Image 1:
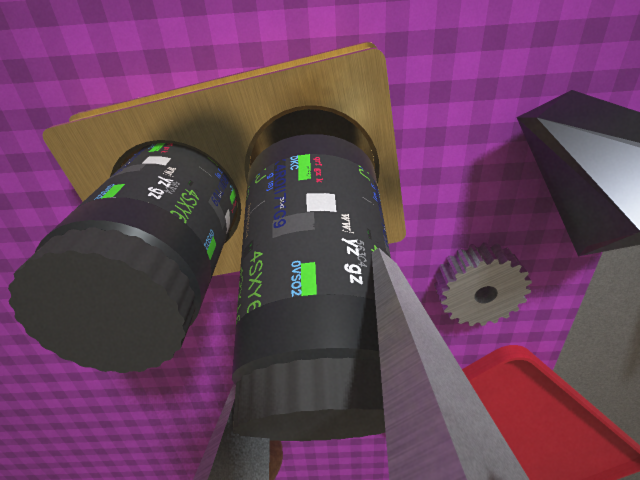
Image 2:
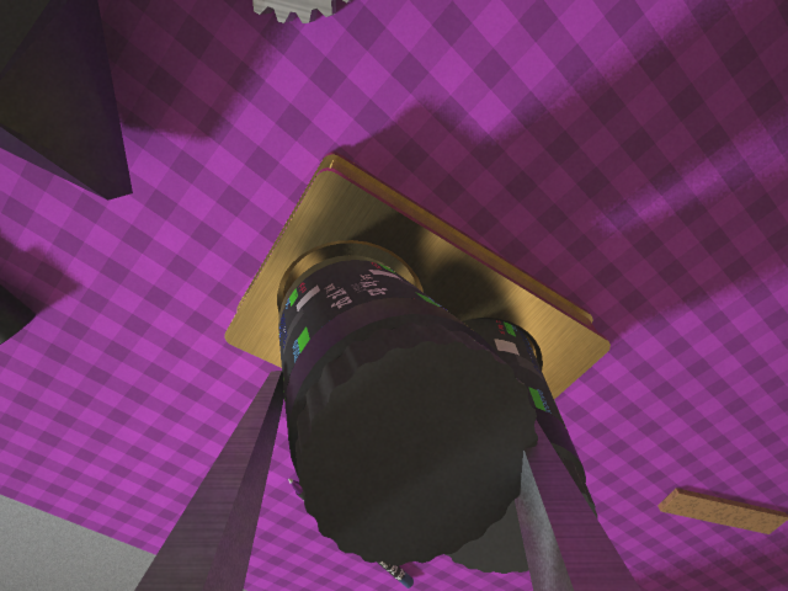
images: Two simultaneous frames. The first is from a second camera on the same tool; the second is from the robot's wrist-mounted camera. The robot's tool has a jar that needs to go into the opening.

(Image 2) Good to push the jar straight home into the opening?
Not yet. Swing the jar's rear end 11° left and 19° farther from the camera, pivoting on its leading end. Then guide it straight in.
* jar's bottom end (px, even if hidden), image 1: [311, 181]
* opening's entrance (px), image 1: [312, 174]
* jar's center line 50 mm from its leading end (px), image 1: [317, 283]
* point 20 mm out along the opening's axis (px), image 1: [311, 194]
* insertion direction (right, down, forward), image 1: [0.00, -0.55, 0.83]
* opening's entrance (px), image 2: [351, 307]
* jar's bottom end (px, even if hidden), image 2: [348, 321]
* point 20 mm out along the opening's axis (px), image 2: [348, 336]
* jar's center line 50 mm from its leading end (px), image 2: [376, 370]
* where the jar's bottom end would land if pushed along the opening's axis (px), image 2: [349, 308]
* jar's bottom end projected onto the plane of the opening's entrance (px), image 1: [312, 172]
